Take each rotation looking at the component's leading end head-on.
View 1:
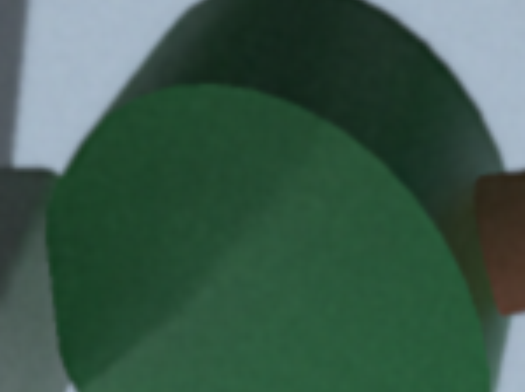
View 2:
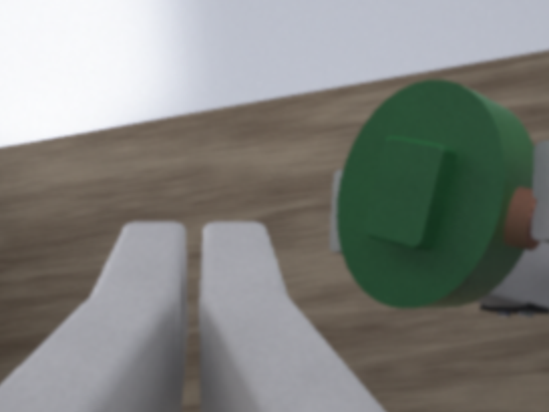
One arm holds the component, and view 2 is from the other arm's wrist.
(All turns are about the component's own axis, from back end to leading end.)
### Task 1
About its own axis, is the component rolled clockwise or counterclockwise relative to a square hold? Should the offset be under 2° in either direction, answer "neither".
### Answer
clockwise

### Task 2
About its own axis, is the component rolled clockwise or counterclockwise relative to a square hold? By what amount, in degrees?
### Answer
16° clockwise
